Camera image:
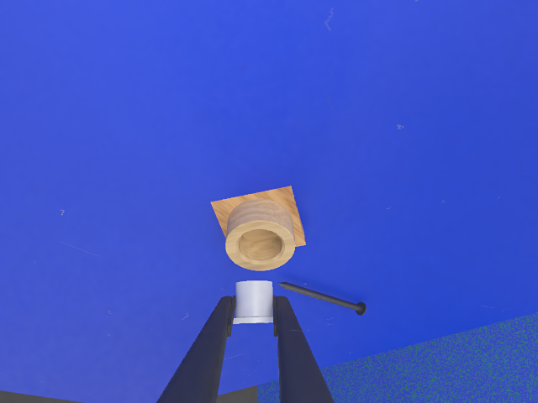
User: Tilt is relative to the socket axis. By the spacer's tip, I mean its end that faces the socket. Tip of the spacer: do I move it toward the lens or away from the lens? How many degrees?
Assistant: Away from the lens, 34°

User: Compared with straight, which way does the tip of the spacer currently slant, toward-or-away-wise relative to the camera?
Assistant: Toward the camera

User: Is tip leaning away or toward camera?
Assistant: toward

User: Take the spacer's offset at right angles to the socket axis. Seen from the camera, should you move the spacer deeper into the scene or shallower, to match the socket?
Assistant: Shallower

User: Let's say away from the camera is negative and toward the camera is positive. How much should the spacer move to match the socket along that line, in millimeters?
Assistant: +15.2 mm

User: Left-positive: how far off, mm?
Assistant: 2.6 mm

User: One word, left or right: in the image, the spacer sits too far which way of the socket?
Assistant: left
